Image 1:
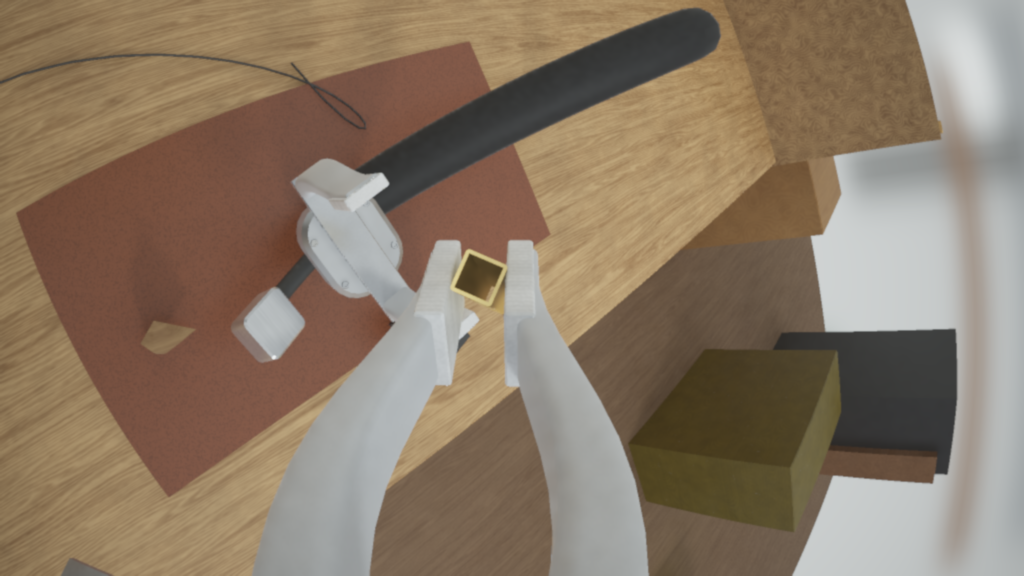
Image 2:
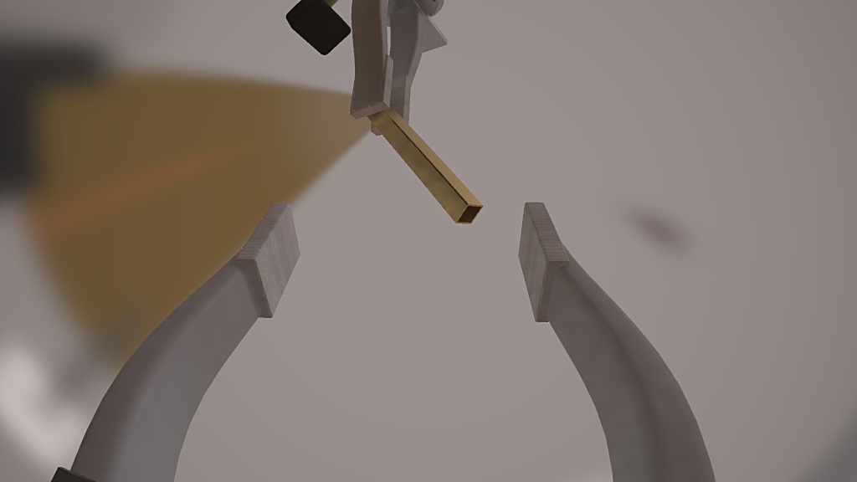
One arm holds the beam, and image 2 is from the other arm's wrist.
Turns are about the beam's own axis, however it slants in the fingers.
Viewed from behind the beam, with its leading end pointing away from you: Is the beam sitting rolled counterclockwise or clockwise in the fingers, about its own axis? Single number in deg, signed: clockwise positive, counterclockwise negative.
23
